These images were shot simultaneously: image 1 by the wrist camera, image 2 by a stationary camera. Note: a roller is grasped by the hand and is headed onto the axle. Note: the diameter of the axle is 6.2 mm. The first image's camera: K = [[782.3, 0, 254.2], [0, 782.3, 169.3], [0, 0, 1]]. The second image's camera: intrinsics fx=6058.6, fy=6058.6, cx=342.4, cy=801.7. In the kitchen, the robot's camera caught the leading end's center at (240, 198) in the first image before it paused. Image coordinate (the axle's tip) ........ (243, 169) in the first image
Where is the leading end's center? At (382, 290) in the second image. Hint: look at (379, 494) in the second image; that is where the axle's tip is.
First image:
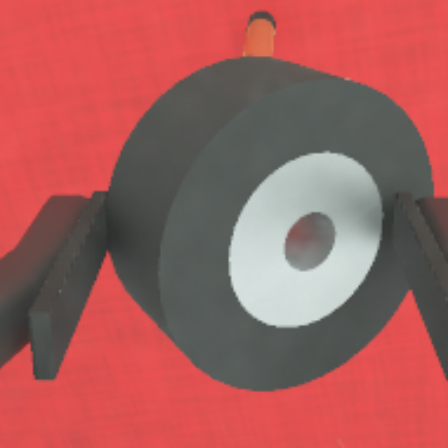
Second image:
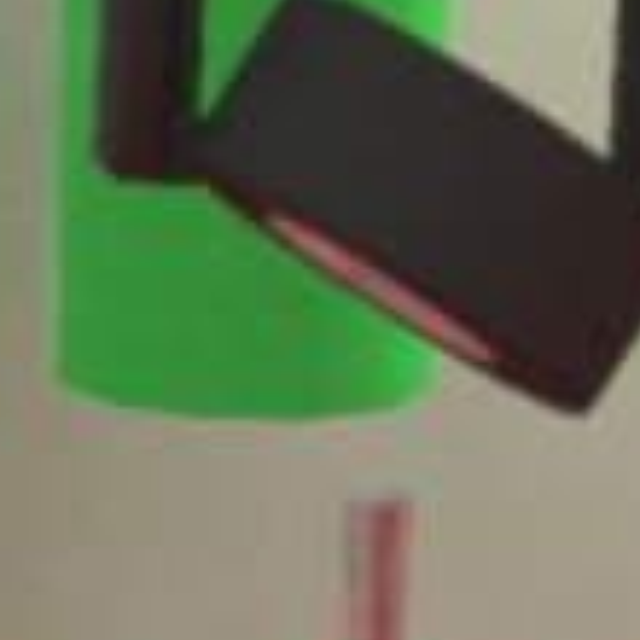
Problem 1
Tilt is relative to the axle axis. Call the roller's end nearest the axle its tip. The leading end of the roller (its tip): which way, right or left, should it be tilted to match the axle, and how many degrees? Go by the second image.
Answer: Right, 30°

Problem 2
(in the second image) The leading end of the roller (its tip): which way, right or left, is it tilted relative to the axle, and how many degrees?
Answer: Left, 30°

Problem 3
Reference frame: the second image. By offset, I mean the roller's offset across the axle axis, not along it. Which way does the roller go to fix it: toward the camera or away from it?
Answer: Toward the camera, 4.2 mm.

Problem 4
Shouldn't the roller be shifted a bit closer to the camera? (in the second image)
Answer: Yes

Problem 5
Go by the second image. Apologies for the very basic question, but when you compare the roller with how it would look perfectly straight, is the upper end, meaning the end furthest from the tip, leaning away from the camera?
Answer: Yes

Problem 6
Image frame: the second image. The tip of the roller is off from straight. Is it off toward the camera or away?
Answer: toward
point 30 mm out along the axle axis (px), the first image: (231, 265)
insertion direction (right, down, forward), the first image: [0.04, -0.46, 0.89]
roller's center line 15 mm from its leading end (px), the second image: (470, 151)
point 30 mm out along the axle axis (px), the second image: (391, 168)
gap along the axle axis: 18.1 mm
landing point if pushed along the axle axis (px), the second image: (374, 484)
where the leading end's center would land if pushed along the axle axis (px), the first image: (246, 147)

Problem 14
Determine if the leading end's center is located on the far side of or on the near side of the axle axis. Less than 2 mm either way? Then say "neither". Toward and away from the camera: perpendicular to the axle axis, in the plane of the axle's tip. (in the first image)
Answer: near side

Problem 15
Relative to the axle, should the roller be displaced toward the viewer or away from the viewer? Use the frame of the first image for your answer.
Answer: Away from the viewer
